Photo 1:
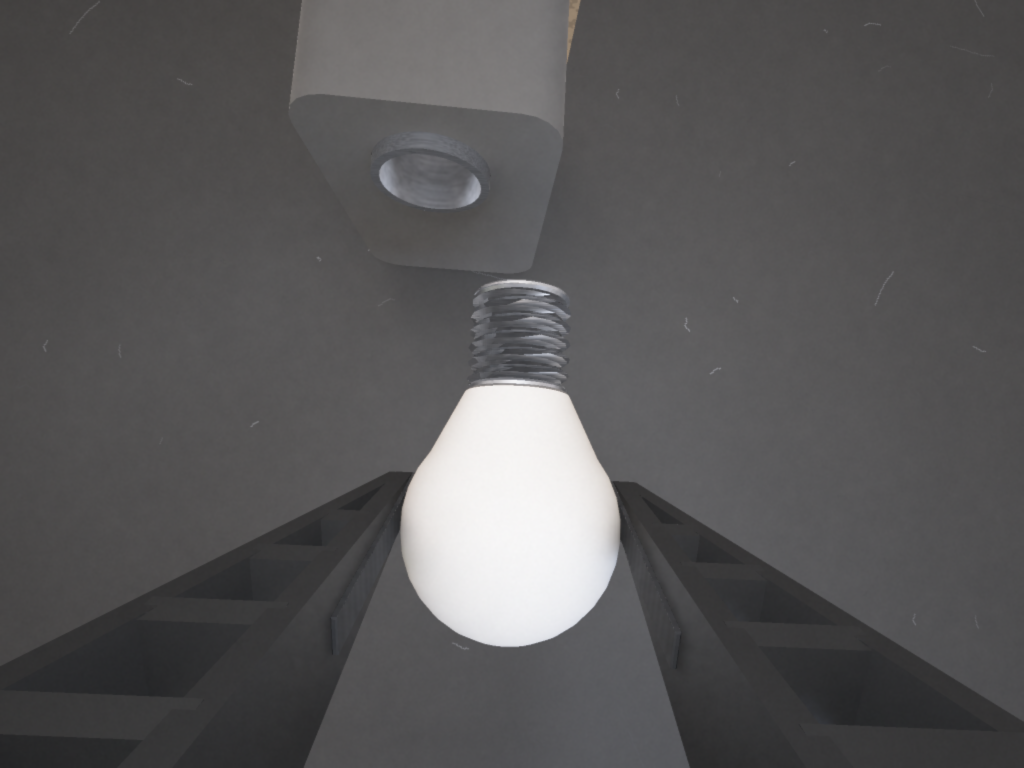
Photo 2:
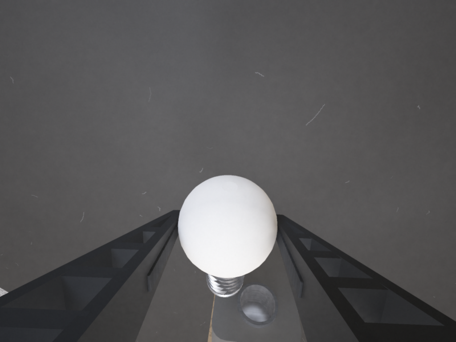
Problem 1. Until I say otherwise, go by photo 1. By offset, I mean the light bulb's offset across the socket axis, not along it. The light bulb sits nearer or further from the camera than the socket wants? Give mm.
Nearer, 2.2 mm.
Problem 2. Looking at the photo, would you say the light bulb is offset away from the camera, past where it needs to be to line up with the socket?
No
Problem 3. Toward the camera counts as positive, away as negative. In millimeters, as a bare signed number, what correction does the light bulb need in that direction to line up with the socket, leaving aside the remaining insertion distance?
-2.2
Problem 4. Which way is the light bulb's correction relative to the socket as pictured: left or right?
Left
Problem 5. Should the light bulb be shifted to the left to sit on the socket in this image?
Yes
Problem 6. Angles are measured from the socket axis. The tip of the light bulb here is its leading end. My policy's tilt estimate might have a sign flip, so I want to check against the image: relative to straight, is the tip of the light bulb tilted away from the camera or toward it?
The tip is tilted away from the camera.
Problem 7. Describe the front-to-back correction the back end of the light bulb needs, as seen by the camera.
Leaning away from the camera
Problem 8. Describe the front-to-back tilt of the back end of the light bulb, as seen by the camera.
Leaning toward the camera
